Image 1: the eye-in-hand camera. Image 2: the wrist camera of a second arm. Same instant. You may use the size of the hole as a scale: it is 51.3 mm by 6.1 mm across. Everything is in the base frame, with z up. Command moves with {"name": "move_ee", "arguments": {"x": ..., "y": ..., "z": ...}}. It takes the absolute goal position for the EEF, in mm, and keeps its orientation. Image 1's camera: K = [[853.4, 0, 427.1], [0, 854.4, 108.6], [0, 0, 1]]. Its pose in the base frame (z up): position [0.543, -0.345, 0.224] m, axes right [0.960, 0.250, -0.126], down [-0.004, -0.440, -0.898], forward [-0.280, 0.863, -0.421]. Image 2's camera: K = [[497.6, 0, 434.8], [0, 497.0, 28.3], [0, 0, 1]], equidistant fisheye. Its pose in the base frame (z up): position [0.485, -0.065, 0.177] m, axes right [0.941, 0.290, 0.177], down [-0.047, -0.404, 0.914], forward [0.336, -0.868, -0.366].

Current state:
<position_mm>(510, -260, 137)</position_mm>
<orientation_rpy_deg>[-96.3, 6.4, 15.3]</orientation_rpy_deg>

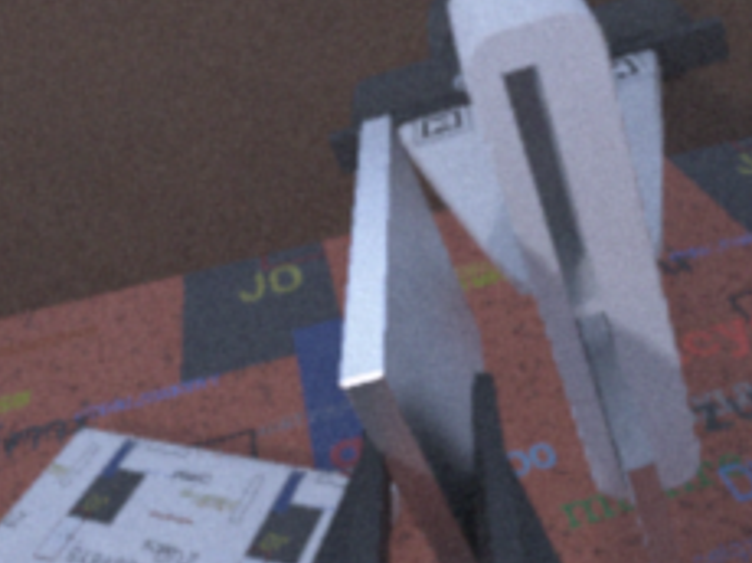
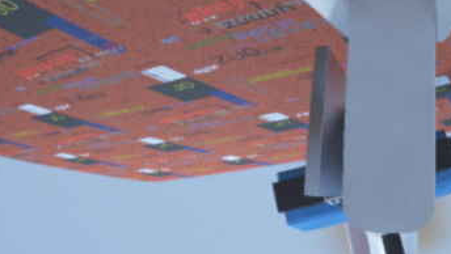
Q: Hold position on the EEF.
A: {"name": "move_ee", "arguments": {"x": 510, "y": -260, "z": 137}}
